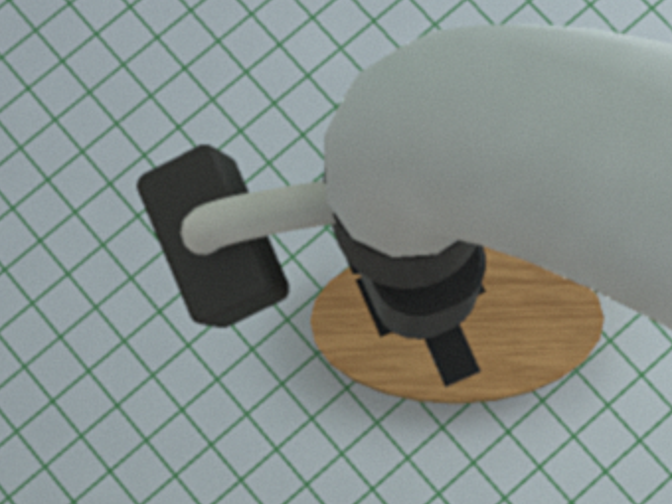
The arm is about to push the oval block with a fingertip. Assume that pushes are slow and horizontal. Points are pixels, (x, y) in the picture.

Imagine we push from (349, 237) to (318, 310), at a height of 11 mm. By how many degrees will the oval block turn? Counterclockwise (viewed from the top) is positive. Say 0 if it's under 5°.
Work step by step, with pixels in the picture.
In the picture, it goes mostly down.
The center of mass is at (456, 322).
The push's line passes left of the center of mass.
Pushing down, left of the center of mass, turns it counterclockwise.
Answer: 16
